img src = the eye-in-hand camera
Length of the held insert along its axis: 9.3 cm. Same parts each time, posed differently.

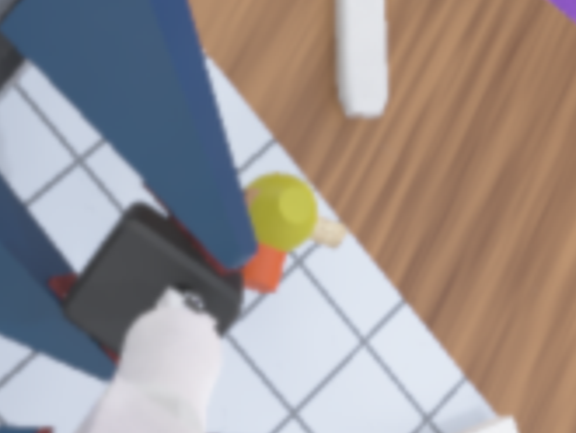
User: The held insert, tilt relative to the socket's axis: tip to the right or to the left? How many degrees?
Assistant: 2° right
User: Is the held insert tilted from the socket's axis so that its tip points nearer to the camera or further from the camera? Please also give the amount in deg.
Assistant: 3° further
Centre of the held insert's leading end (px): [189, 304]

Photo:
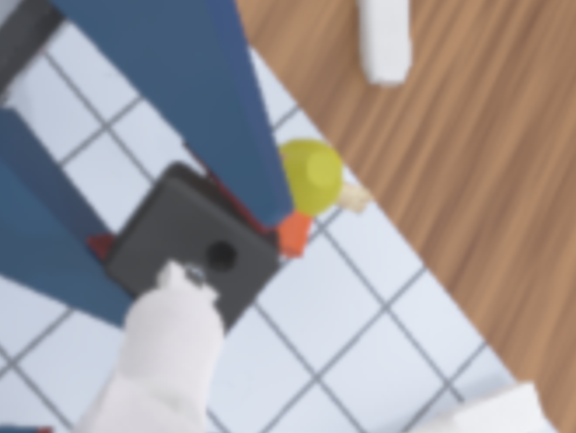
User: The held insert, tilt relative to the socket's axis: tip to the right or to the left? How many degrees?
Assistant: 1° right
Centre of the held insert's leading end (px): [191, 275]
